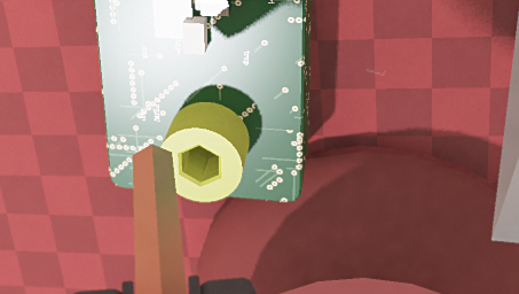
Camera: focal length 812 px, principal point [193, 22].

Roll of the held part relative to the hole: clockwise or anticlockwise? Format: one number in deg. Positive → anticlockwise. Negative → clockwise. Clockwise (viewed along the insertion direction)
0.0
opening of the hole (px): [199, 165]
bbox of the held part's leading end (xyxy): [132, 143, 173, 180]
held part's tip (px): [152, 161]
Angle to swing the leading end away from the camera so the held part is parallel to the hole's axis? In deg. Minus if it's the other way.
-5.8
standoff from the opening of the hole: 16.6 mm
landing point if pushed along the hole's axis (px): [178, 104]
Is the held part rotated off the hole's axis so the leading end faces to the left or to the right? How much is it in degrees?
left, 14.8°
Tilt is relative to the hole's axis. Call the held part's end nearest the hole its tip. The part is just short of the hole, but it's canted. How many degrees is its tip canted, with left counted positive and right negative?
+14.8°
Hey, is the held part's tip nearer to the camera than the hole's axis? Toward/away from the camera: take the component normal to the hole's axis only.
yes
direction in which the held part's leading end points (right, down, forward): [-0.08, -0.39, 0.92]
